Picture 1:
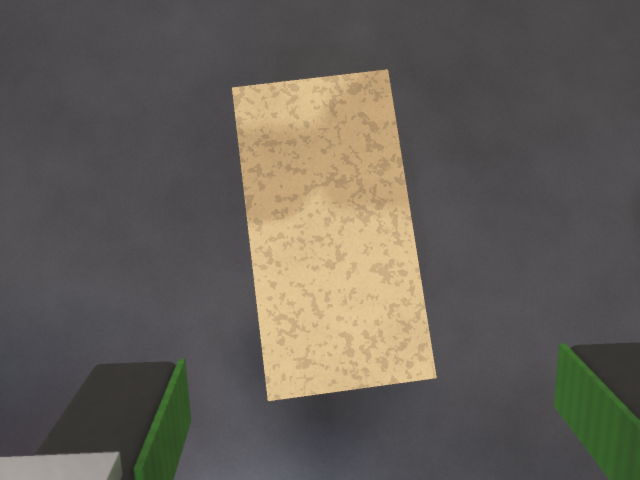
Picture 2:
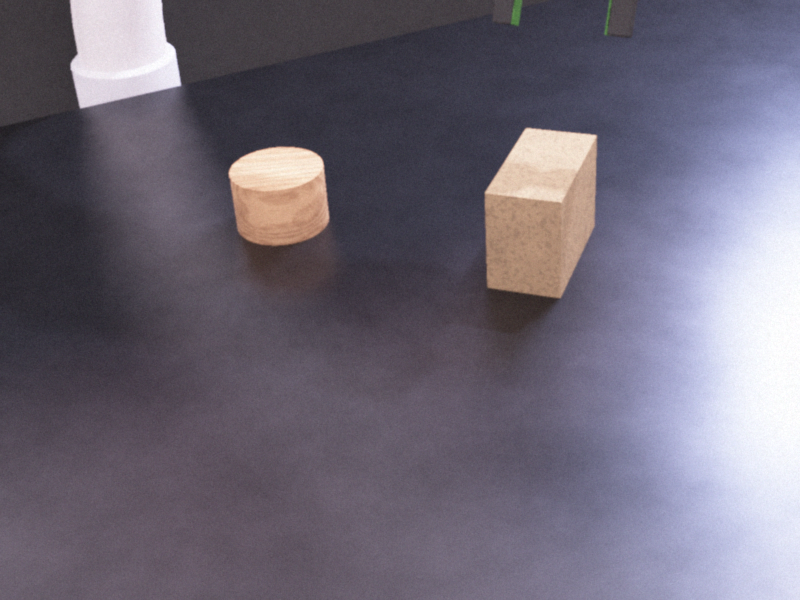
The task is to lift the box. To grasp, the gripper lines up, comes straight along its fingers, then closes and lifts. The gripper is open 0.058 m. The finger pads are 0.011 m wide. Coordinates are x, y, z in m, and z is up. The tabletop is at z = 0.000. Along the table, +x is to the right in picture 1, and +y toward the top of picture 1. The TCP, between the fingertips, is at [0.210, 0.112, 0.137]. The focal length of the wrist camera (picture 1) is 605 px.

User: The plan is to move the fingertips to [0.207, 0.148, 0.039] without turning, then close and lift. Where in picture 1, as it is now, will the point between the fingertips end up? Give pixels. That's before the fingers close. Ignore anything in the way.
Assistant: [332, 247]

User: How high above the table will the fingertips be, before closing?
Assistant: 0.039 m

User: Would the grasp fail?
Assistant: No.

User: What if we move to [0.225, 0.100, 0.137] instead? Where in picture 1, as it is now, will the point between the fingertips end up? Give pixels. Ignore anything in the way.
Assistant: [476, 459]

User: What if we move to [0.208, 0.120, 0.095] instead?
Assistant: [345, 334]
